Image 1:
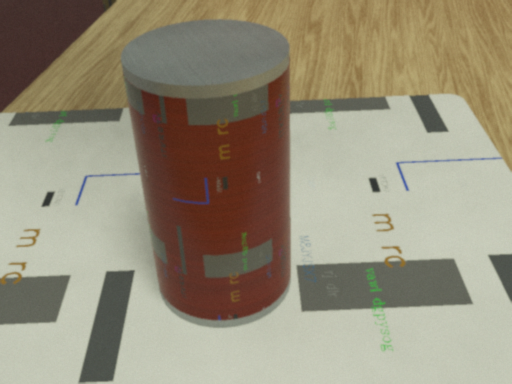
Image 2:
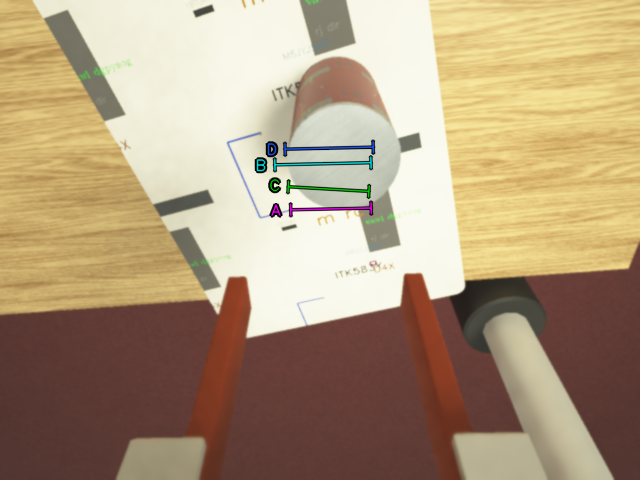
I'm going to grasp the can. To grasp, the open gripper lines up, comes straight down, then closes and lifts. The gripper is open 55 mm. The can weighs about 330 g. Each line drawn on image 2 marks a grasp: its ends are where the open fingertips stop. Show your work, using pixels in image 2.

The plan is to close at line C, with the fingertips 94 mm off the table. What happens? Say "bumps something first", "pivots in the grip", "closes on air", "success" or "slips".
Open fingertips: (288, 186) and (368, 191)
Way in: clear.
The fingers overlap it by 28 mm from their tips.
They meet a corner or a slope.
That's too steep for friction to hold.
Answer: slips
